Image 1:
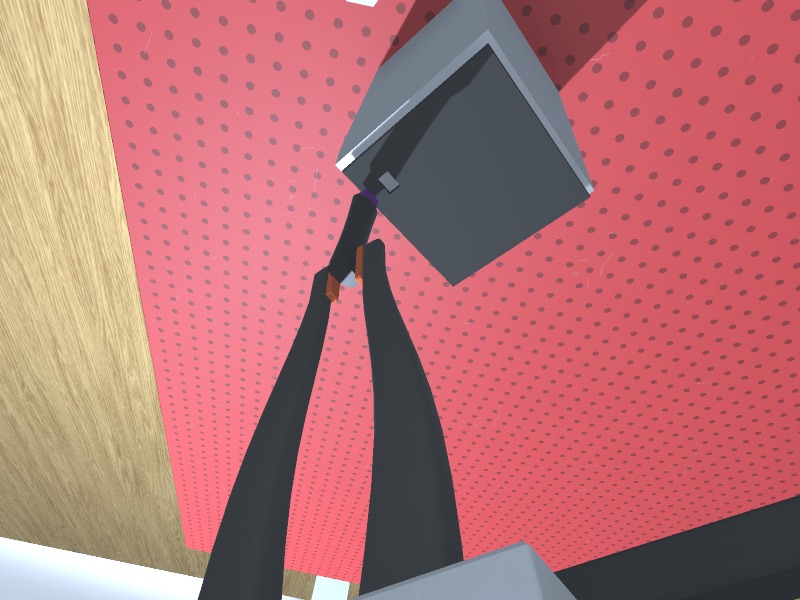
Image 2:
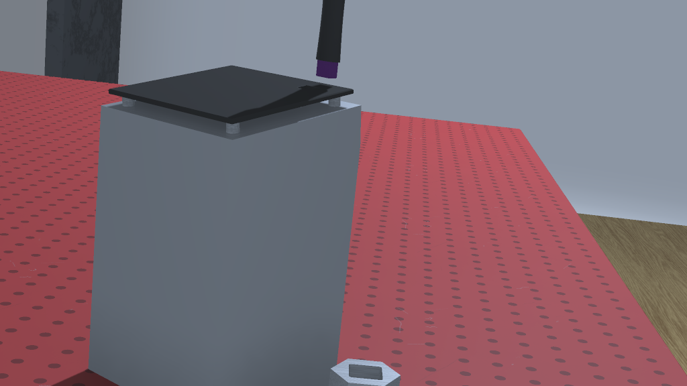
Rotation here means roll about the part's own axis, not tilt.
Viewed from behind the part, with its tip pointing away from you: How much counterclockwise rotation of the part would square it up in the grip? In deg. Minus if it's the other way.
-9

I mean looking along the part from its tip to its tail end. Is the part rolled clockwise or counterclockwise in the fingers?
clockwise

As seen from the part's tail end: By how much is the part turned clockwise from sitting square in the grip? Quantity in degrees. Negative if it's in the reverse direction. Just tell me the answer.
-9
